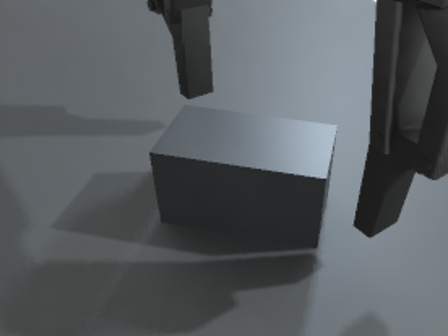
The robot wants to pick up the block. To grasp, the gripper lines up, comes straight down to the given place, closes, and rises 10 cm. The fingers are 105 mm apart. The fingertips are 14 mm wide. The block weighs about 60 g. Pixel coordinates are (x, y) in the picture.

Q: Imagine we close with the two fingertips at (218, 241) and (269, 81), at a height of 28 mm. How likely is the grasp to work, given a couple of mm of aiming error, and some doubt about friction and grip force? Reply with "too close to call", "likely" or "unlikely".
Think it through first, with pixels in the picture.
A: Way in: clear.
The fingers overlap it by 4 mm from their tips.
Width at the pads: 35 mm
Once gripped, the pads press on it head-on.
Weight: about 60 g
Center of mass: (248, 174), 0 mm horizontally from the middle of where it's gripped
The pads can hold that.
Answer: likely
